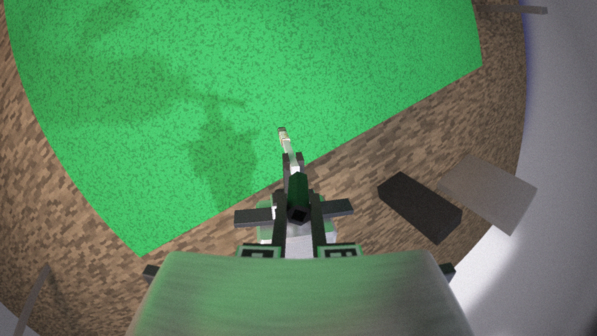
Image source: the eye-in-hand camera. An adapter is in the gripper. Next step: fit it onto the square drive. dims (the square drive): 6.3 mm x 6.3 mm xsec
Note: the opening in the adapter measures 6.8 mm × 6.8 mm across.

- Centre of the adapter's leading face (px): (298, 180)
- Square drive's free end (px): (295, 170)
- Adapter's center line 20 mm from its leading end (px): (298, 195)
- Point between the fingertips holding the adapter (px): (298, 203)
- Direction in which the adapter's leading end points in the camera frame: [0.00, -0.41, 0.91]
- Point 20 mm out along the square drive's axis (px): (299, 182)
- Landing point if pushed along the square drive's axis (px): (295, 170)

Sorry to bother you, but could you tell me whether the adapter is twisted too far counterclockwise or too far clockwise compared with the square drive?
Clockwise

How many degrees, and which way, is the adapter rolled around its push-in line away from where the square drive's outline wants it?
23° clockwise.

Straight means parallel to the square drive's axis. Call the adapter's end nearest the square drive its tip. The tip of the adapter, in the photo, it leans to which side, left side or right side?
right

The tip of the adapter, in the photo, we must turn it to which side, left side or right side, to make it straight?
left
